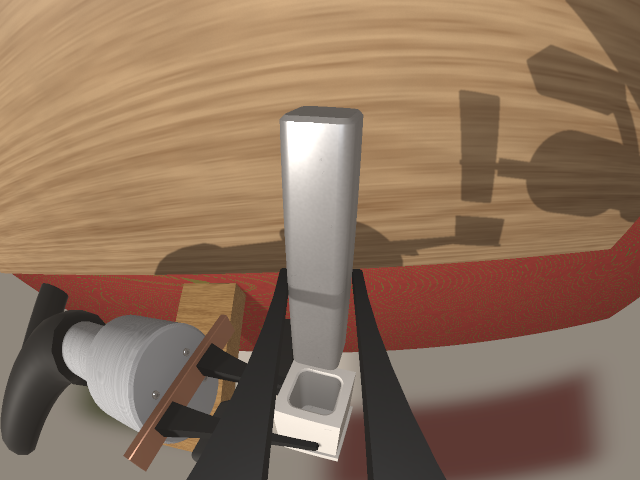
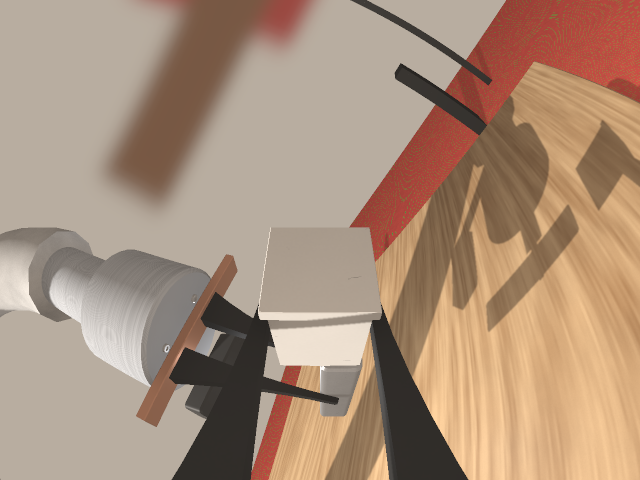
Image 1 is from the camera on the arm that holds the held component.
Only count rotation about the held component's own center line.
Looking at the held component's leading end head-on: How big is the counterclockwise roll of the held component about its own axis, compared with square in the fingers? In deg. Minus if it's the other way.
+14.8
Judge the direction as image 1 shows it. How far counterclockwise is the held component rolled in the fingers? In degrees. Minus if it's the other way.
-14.8
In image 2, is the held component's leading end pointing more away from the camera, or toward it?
toward
